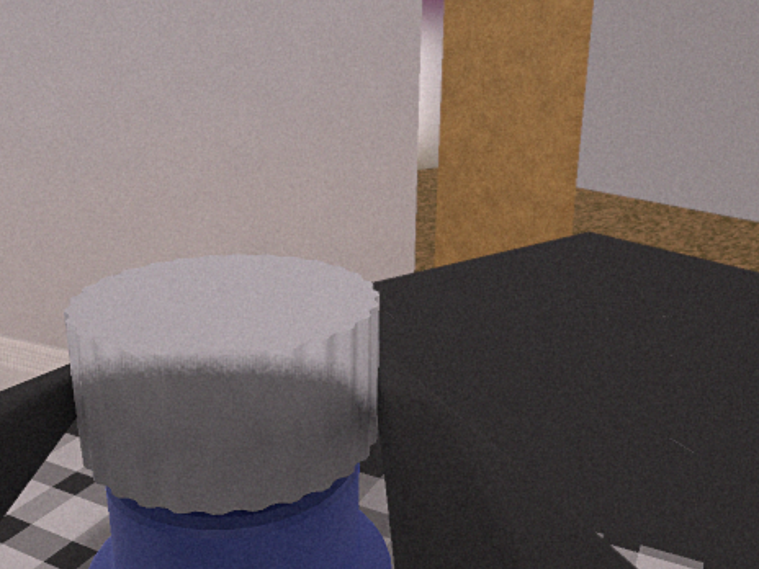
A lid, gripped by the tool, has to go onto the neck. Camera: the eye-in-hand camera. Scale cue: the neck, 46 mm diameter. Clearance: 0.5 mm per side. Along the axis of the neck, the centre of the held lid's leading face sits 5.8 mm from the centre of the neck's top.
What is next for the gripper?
It's lined up and straight, so guide it straight on.
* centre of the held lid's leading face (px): (233, 428)
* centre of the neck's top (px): (234, 455)
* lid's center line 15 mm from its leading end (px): (229, 352)
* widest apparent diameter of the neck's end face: 245 px
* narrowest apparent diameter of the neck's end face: 127 px
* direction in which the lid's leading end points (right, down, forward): [0.00, 0.95, 0.31]
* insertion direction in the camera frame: [0.00, 0.95, 0.31]
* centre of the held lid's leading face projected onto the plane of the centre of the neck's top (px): (234, 455)
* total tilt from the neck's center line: 0°
